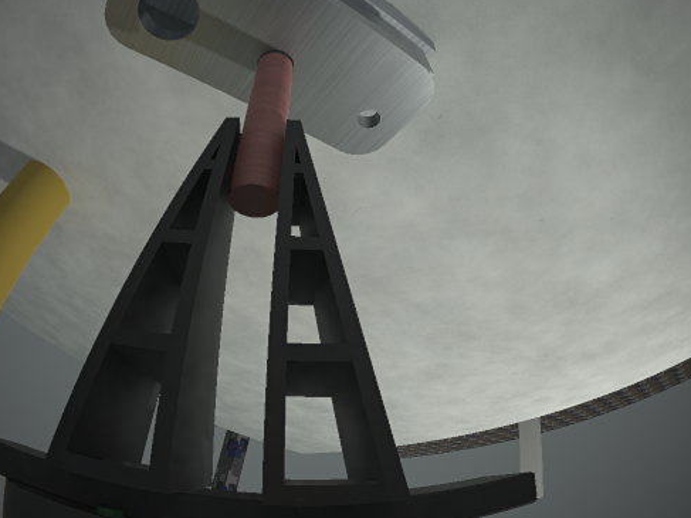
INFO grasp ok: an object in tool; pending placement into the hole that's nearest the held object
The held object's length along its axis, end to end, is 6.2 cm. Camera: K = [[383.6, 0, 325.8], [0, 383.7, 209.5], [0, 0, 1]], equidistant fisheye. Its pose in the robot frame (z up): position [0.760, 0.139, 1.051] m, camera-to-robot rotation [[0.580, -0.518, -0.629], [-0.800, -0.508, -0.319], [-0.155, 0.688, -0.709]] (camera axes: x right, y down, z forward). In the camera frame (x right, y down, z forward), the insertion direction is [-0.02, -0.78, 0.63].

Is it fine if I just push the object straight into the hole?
Yes. It's lined up and straight, so guide it straight in.

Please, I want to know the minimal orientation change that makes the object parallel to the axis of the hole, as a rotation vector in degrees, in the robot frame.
[0, 0, 0]

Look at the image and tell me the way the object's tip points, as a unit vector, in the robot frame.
[0.00, 0.21, -0.98]

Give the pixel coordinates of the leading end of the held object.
[275, 68]

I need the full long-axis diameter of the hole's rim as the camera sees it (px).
37 px

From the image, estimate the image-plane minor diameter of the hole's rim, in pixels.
31 px

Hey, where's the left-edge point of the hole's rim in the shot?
[257, 63]

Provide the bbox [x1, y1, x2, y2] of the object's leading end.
[257, 52, 292, 82]

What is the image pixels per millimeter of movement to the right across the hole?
2.8

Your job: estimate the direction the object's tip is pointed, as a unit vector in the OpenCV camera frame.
[-0.02, -0.78, 0.63]

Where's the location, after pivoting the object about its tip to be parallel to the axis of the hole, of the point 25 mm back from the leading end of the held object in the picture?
[268, 108]

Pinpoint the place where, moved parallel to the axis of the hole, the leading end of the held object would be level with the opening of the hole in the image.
[275, 66]
